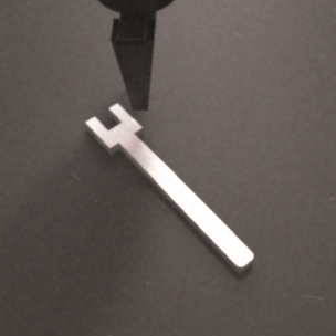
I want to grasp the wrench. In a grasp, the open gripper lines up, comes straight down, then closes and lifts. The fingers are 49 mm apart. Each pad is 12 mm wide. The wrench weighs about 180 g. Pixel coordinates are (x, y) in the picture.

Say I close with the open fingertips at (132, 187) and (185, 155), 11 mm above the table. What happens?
The fingers miss it, and close on air.
